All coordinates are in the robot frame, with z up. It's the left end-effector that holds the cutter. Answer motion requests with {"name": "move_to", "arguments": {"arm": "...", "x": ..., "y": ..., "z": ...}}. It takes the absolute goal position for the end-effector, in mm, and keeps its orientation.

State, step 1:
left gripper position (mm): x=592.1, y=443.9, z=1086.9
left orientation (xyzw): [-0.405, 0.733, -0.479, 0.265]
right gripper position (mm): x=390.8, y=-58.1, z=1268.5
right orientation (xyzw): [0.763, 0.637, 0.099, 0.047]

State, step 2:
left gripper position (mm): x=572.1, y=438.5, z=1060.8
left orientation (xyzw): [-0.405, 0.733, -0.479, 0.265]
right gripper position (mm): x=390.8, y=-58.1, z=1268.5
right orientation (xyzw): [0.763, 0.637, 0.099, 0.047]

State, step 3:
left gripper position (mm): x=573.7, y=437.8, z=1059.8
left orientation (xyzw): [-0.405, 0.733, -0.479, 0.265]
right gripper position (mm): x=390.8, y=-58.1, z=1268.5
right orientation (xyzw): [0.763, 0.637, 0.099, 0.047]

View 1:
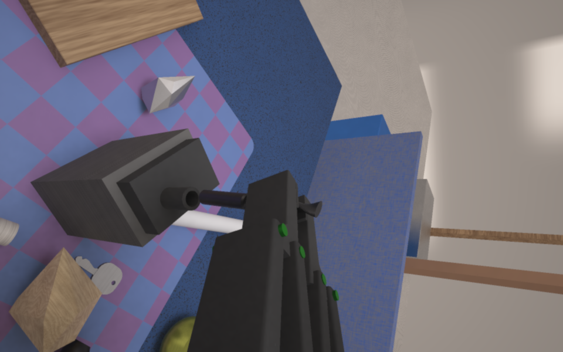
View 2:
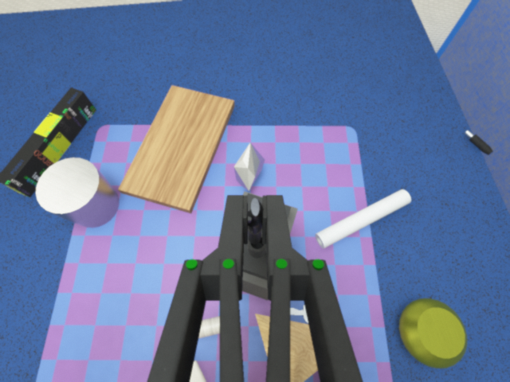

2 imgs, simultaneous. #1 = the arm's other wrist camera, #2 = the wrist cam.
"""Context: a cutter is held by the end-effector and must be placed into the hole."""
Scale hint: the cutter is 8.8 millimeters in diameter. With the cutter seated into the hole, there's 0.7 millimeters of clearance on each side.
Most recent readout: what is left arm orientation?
[-0.405, 0.733, -0.479, 0.265]

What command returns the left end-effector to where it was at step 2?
{"name": "move_to", "arguments": {"arm": "left", "x": 572.1, "y": 438.5, "z": 1060.8}}

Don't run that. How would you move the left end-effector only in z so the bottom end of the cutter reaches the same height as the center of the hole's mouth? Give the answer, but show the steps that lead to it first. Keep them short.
Now at x=573.7, y=437.8, z=1059.8
Move by x=0.0, y=0.0, z=-12.2
x: 573.7 + 0.0 = 573.7
y: 437.8 + 0.0 = 437.8
z: 1059.8 - 12.2 = 1047.6
=> {"name": "move_to", "arguments": {"arm": "left", "x": 573.7, "y": 437.8, "z": 1047.6}}
